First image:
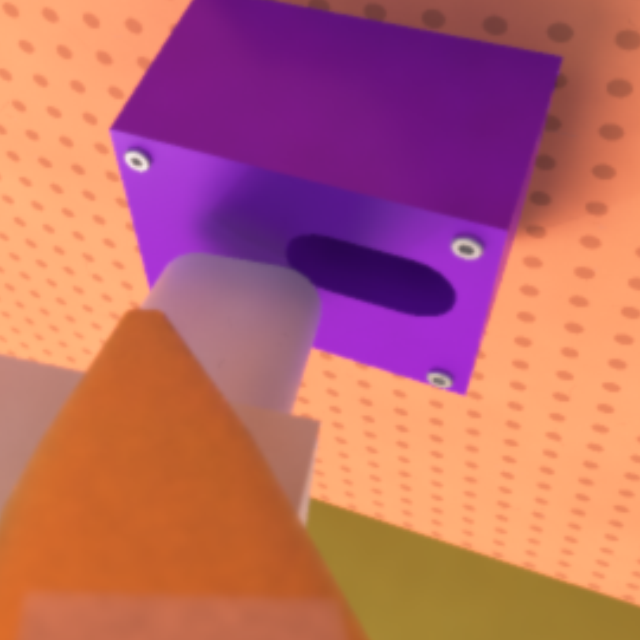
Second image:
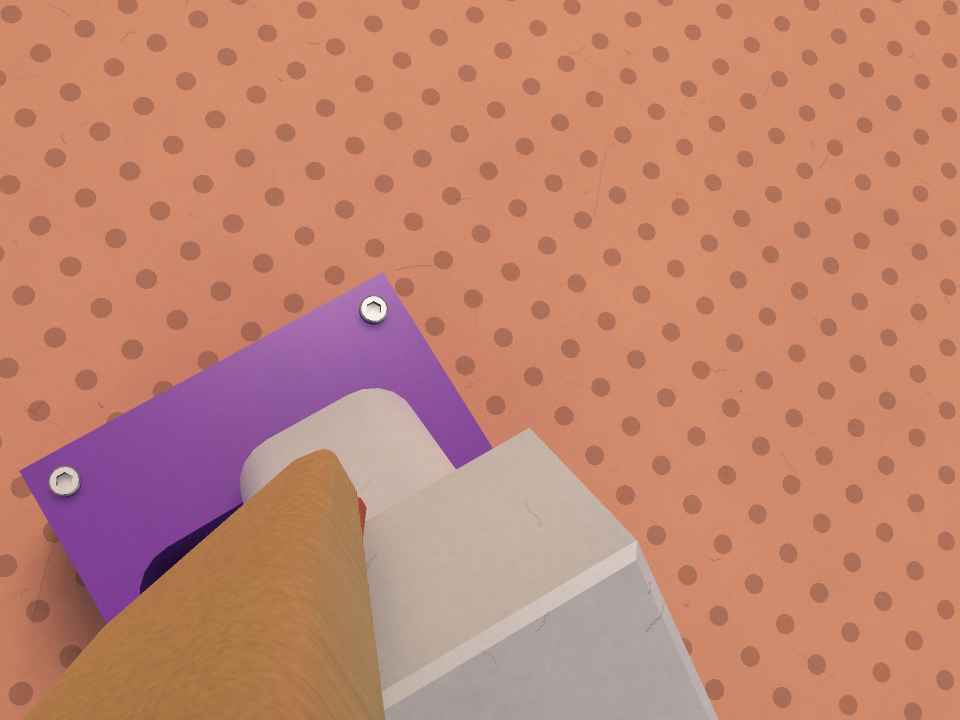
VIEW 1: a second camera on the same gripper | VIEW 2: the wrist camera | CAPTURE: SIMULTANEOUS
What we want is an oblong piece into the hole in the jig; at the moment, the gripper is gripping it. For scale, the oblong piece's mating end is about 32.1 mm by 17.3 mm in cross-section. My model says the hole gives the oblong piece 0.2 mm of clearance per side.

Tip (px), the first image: (238, 299)
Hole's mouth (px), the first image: (368, 276)
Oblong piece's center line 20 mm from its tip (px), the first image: (214, 350)
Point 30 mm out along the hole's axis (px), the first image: (313, 412)
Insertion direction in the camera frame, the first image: [0.41, -0.76, 0.50]
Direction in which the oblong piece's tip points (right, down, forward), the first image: [0.27, -0.40, 0.88]
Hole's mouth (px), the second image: (233, 568)
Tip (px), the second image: (331, 458)
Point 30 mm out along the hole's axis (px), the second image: (230, 557)
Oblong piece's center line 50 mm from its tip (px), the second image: (400, 605)
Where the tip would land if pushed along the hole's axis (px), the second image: (327, 465)
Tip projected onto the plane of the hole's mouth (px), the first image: (256, 264)
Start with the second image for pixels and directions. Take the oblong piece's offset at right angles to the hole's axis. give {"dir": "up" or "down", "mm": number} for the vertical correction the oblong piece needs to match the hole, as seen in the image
{"dir": "down", "mm": 18.0}
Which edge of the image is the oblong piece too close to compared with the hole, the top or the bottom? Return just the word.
top
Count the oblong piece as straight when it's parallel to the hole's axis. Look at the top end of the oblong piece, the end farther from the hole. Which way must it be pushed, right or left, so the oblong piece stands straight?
Left
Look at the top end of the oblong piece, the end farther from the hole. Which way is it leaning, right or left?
Right
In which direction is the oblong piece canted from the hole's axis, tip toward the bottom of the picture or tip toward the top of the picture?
Up
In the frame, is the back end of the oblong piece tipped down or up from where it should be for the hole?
down
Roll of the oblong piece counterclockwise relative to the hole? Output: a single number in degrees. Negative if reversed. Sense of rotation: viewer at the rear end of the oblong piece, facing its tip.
+0.2
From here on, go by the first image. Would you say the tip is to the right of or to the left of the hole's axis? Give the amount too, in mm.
Left, 20.4 mm
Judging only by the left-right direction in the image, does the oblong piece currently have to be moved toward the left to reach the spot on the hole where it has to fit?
No
